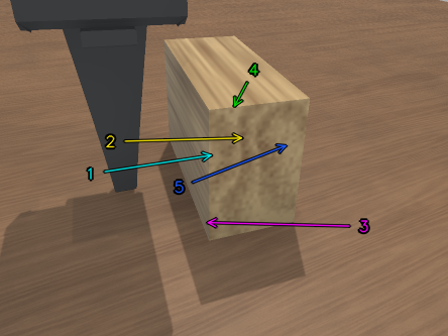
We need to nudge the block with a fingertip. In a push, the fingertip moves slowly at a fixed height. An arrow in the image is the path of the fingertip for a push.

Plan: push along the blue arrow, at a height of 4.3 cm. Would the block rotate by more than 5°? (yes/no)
yes
